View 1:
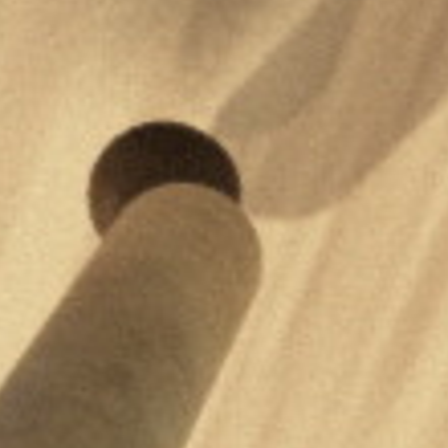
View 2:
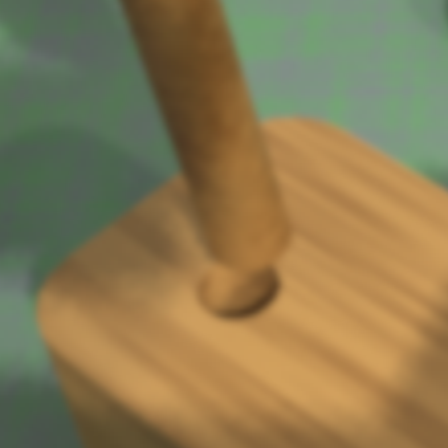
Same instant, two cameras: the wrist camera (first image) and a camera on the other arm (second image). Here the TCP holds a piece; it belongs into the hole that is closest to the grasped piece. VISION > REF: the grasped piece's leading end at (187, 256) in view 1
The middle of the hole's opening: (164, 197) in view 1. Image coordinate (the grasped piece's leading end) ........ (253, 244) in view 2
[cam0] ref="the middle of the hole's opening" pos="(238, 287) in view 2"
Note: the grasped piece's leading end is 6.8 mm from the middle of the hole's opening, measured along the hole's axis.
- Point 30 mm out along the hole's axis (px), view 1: (145, 314)
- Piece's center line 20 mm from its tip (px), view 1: (140, 337)
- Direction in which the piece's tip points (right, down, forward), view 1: [0.08, -0.31, 0.95]
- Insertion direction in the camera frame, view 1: [-0.03, -0.32, 0.95]
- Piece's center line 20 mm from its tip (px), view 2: (217, 138)
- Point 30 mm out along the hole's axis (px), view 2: (195, 110)
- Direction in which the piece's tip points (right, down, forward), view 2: [0.07, 0.62, 0.78]
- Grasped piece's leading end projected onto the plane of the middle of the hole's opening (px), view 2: (261, 281)
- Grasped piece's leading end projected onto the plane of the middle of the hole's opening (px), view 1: (190, 231)
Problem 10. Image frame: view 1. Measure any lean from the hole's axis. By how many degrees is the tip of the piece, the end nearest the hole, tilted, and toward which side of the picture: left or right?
6° to the right
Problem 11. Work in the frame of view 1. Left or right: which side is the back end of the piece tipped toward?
Left
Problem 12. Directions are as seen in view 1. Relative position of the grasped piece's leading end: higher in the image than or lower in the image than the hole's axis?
Lower
